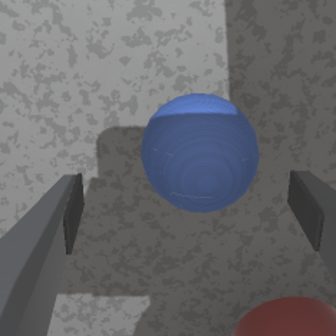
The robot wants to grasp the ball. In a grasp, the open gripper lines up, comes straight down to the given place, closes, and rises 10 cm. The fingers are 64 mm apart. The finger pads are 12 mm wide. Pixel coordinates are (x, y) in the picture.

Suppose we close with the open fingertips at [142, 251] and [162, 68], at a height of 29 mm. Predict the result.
It slips out as the fingers close.
